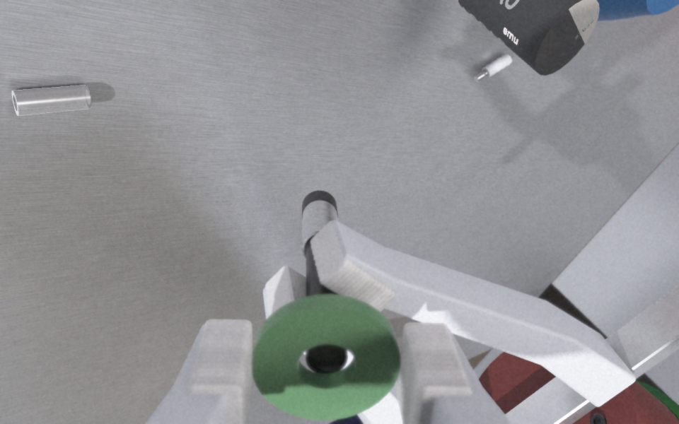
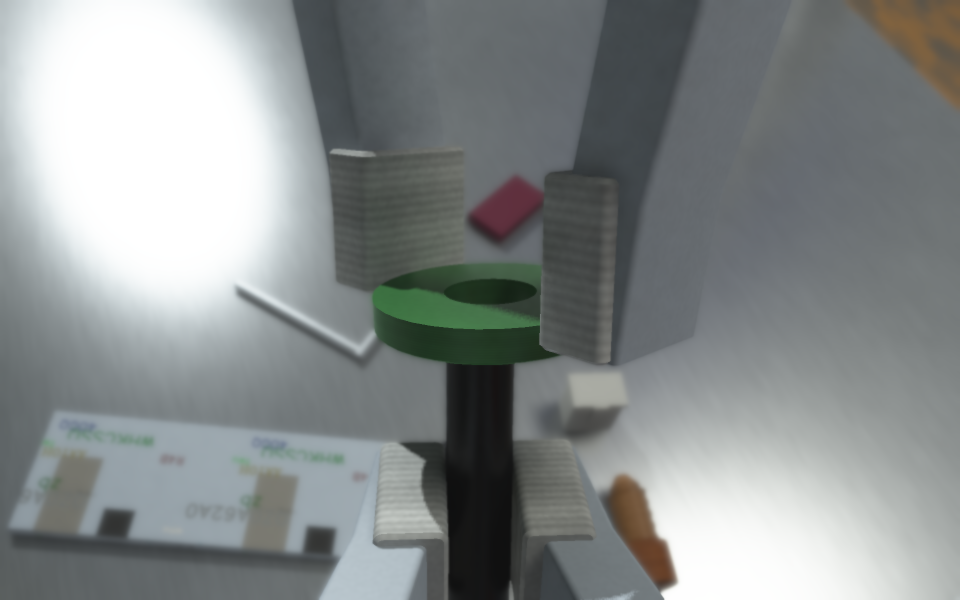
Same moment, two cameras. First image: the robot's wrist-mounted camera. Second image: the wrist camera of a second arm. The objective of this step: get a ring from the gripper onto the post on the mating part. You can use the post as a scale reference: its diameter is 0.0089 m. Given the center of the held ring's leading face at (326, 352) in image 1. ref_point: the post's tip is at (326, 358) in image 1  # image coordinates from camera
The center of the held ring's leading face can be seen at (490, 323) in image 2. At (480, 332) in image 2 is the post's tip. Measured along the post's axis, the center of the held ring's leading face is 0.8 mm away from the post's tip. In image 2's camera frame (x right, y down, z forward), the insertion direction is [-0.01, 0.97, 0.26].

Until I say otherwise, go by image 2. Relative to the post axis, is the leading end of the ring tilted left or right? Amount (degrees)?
2° right

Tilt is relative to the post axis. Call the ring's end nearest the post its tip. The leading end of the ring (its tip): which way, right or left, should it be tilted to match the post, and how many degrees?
Left, 2°

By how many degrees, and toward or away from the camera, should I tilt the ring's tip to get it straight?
2 degrees, toward the camera.

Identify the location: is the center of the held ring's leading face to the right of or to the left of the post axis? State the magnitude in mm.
1.3 mm right

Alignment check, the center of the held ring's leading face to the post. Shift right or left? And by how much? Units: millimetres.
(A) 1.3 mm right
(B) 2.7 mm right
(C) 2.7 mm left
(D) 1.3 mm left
D

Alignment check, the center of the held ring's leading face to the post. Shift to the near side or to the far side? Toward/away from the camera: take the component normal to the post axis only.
Near side

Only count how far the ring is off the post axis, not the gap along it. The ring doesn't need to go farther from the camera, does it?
No, it doesn't.
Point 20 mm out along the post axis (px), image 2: (481, 172)
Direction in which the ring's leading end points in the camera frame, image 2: [0.02, 0.96, 0.29]
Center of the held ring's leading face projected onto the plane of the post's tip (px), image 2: (490, 328)
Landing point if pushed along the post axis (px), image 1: (325, 350)
